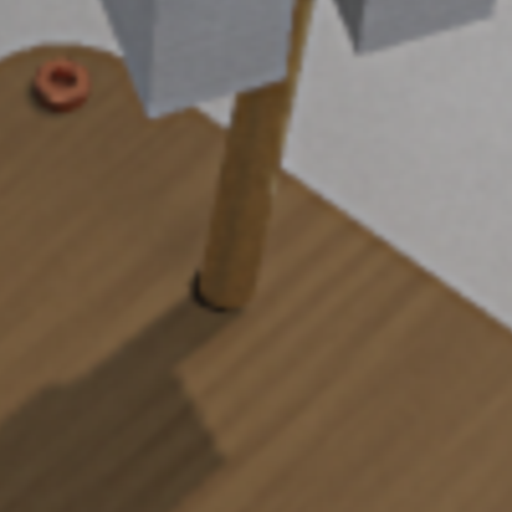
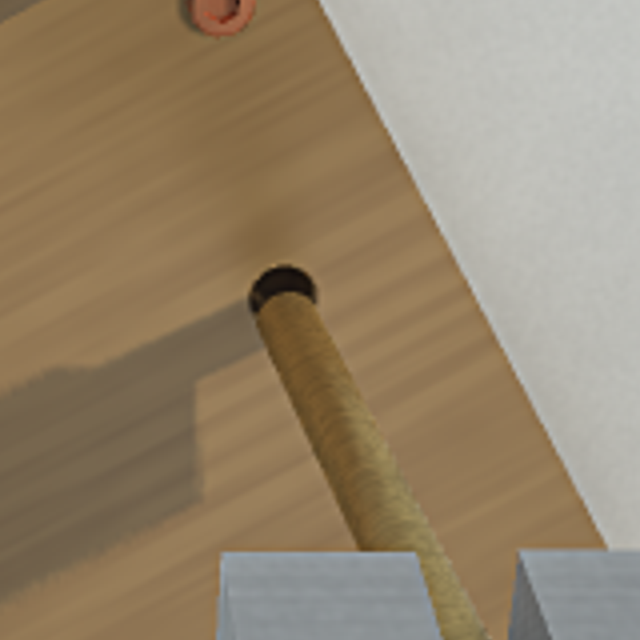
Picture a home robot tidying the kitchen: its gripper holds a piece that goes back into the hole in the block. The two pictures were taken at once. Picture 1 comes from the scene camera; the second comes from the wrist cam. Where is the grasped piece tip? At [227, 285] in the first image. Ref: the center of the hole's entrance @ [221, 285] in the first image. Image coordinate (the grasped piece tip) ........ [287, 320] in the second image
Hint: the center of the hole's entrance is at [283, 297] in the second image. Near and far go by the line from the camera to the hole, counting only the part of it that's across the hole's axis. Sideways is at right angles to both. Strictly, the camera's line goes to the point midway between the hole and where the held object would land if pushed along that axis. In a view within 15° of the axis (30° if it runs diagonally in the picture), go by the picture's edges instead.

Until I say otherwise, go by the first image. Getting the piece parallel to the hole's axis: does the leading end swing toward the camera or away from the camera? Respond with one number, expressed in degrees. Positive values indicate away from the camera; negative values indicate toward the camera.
-1.5
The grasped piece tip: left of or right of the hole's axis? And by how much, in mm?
Right, 0.4 mm
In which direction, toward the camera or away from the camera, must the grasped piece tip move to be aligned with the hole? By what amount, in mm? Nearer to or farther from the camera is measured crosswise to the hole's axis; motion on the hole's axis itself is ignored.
Away, 0.9 mm
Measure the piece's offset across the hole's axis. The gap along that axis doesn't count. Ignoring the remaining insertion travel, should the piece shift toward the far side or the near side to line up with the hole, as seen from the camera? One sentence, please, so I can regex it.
It should shift toward the far side.
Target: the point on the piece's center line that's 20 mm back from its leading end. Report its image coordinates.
[263, 104]
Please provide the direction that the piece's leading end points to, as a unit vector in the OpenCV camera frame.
[-0.07, 0.45, 0.89]
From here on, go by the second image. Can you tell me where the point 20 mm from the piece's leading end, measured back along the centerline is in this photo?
[380, 510]
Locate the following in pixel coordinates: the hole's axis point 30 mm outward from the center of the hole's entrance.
[410, 578]
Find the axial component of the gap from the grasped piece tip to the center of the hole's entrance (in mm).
1.2 mm
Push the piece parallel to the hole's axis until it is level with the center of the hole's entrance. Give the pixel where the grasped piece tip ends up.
[283, 311]
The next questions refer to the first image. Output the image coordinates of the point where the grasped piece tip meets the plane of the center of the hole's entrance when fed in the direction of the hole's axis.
[226, 296]
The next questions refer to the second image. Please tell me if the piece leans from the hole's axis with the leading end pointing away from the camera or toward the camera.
Toward
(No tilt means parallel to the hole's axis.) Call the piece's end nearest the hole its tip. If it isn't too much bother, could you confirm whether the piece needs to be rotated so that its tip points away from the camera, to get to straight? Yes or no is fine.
Yes
